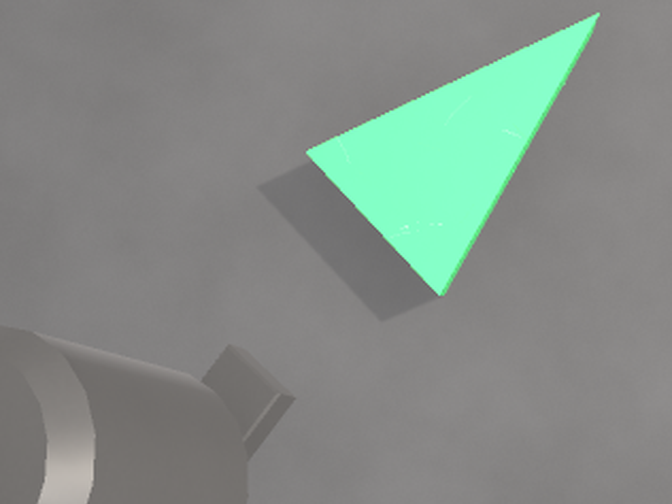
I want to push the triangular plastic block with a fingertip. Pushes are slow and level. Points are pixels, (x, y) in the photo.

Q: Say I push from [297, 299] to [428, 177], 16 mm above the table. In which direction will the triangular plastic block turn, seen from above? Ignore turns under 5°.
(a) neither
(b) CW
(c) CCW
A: a
